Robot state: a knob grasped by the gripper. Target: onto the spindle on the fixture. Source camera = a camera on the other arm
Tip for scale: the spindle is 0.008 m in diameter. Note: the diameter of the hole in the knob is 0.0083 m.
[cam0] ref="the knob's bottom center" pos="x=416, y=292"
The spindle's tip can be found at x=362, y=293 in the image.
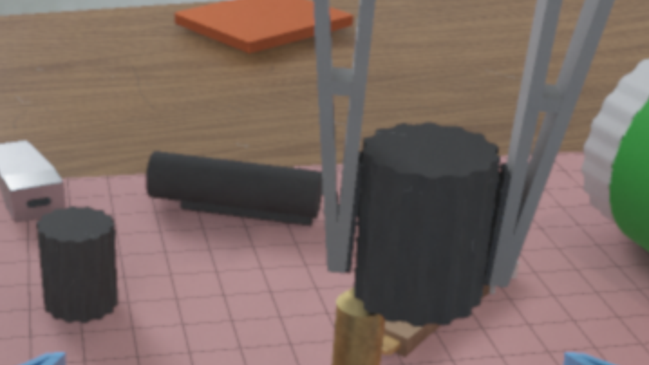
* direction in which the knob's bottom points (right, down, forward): [-0.01, 0.84, 0.54]
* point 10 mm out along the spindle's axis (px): x=368, y=236
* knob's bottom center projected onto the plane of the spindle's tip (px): x=416, y=296
